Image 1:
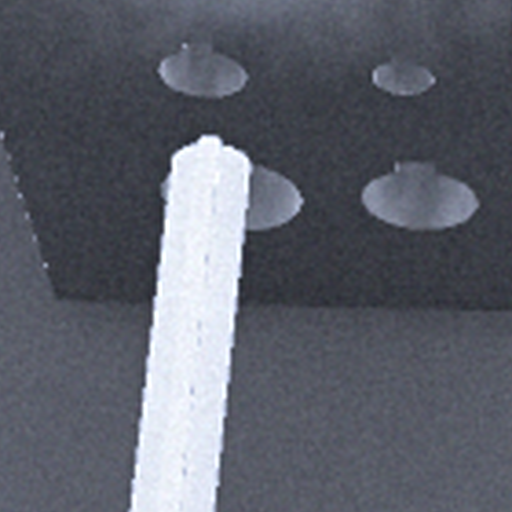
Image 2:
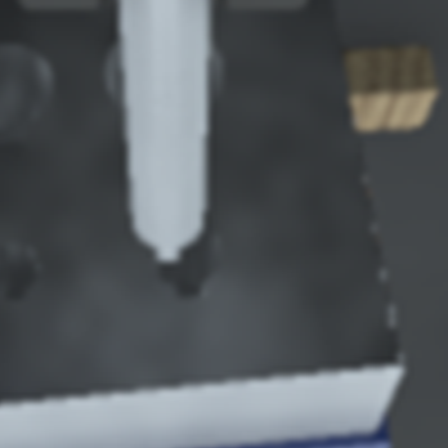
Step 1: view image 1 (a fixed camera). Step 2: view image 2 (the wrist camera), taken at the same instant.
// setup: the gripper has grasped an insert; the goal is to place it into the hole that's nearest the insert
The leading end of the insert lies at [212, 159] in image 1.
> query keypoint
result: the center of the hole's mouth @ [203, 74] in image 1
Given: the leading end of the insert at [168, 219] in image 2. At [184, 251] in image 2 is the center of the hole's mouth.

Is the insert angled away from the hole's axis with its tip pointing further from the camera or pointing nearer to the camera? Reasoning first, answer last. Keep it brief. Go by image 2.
Tip at [168, 219]
50 mm back along its center line: [164, 33]
If it were straight, that would be at [167, 48]
The difference has a component of 14.8 px further from the camera
At about 7.3 px/mm, that's 14.8 / 7.3 = 2.0 mm
Its rear end leans asin(2.0 / 50) = 2° that way, so its tip points nearer to the camera
Final answer: Nearer
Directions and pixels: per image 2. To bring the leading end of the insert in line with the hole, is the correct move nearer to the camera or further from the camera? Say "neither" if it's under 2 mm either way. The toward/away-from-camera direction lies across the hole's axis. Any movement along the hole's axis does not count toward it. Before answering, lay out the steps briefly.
Image 2: tip at [168, 219], hole at [184, 251]
Image 1: tip at [212, 159], hole at [203, 74]
Let g be the gap along the axis, d the offset away from image 2's camera, and s the offset to the right in image 2
s ≈ -2.6 mm
In image 2 it looks 4.7 mm out along the axis: 0.38 g + 0.93 d + 0.01 s = 4.7
In image 1 it looks 11.0 mm out along the axis: 0.85 g + 0.52 d + 0.04 s = 11.0
Solving: g = 13.3 mm, d = -0.3 mm
Final answer: neither
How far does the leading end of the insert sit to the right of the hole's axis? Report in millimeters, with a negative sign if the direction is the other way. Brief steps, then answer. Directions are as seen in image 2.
Tip at [168, 219], hole at [184, 251]
Gap along the axis ≈ 13.2 mm
Pushed straight in, it lands at [168, 253]
Its miss has a component of 16.7 px to the left
Scale that way ≈ 6.42 px/mm
Offset = 16.7 / 6.42 = 2.6 mm
Final answer: -2.6
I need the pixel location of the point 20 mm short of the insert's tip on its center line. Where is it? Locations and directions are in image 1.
[196, 297]
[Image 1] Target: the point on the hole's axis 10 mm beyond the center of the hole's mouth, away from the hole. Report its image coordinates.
[194, 138]
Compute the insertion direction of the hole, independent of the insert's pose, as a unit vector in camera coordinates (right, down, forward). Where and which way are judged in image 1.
[0.04, -0.83, 0.56]
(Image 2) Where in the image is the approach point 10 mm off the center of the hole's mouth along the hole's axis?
[185, 226]
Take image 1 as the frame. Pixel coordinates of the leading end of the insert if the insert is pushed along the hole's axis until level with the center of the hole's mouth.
[222, 74]
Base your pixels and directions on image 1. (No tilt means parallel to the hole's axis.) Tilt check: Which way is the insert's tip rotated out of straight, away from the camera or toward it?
The tip is rotated 2° toward the camera.
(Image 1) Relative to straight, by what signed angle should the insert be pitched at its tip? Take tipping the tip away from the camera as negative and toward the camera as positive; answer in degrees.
-2°
